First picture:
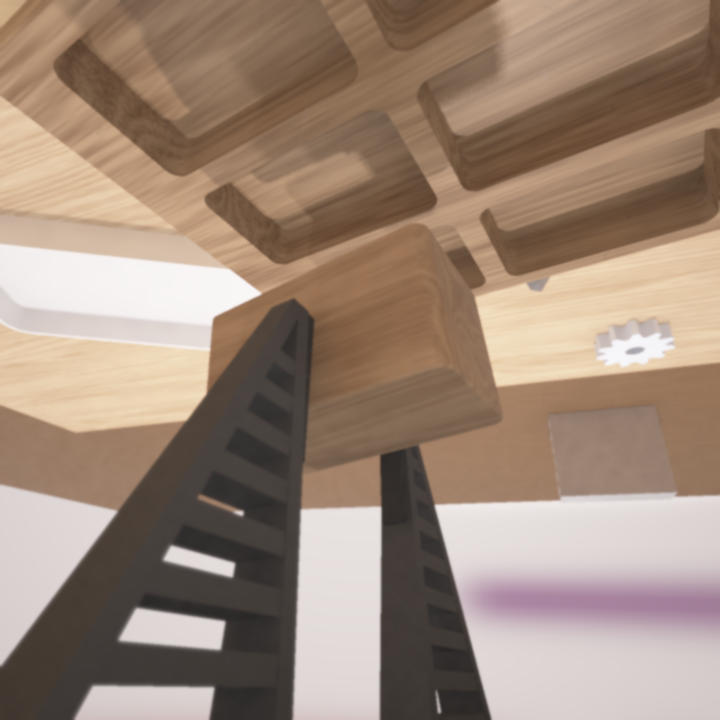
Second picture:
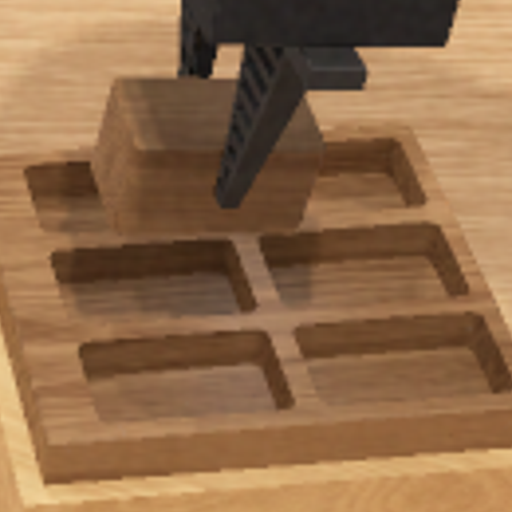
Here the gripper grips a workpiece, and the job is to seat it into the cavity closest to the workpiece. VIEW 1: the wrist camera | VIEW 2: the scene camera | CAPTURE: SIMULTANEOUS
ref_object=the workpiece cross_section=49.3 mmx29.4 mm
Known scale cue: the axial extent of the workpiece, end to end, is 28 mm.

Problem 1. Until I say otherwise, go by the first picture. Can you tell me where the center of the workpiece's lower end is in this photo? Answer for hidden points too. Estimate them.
(343, 309)
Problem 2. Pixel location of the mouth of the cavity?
(319, 201)
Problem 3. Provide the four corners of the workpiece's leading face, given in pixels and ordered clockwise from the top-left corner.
(209, 318), (420, 218), (476, 300), (293, 369)
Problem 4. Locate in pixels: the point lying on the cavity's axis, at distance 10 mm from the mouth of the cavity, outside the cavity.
(316, 234)
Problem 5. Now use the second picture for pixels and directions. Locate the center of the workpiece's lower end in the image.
(193, 197)
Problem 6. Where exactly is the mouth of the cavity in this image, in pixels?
(152, 280)
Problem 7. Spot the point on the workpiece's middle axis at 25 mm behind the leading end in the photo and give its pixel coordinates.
(216, 121)
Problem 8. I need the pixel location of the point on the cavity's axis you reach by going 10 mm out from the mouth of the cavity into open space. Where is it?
(156, 252)
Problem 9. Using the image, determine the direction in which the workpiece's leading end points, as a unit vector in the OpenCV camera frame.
[-0.08, 0.72, 0.69]
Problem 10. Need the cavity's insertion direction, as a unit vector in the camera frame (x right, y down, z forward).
[0.04, 0.73, 0.69]
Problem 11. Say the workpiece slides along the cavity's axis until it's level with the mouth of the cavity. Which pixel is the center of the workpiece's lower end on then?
(179, 286)
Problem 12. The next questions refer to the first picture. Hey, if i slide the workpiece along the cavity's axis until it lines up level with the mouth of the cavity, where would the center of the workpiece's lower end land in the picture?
(349, 200)
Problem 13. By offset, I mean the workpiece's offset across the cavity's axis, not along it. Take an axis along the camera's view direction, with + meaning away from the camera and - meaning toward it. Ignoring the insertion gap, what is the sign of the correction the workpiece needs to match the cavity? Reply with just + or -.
+
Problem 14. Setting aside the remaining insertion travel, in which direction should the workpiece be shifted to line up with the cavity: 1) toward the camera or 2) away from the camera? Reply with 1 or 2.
2
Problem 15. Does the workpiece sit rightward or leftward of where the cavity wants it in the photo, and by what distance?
Rightward, 7.2 mm
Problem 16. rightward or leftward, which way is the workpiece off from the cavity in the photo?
rightward
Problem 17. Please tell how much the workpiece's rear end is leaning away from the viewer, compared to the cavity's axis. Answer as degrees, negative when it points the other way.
-3
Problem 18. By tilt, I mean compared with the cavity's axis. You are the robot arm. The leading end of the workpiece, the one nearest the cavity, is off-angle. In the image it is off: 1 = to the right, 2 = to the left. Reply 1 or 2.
2
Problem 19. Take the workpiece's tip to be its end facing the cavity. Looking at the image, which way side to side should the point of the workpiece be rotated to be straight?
Right
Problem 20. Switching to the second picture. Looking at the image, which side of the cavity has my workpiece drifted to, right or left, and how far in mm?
Right, 7.2 mm
